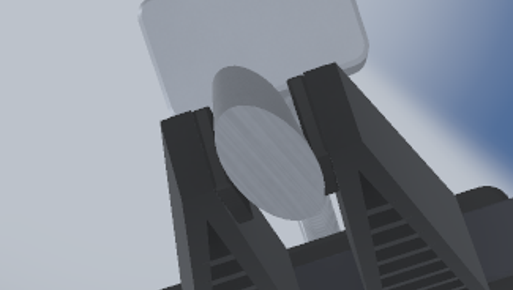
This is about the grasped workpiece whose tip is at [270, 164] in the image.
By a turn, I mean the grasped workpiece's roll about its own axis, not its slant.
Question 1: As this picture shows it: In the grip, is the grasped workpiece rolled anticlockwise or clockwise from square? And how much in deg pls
22 degrees anticlockwise

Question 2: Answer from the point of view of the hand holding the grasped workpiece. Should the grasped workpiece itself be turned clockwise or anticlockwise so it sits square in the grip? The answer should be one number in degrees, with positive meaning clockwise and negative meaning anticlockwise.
-22

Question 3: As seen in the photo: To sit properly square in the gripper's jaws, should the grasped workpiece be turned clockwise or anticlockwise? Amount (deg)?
22 degrees clockwise
